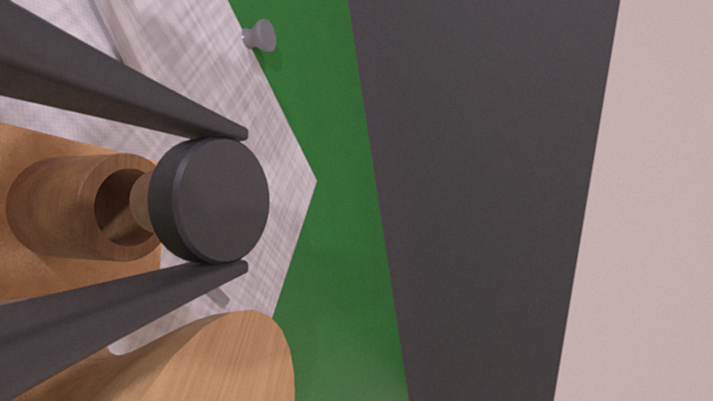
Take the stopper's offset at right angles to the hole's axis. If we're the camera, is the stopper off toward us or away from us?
toward us
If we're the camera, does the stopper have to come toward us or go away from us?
away from us
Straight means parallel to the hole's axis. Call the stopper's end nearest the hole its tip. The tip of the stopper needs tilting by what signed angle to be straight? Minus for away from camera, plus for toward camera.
+8°
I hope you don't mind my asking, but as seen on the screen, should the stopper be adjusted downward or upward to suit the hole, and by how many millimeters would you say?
Downward, 1.9 mm
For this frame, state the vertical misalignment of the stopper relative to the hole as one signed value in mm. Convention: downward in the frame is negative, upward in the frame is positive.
+1.9 mm
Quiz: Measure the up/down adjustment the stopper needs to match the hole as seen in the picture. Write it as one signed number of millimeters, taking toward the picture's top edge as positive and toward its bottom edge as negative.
-1.9 mm
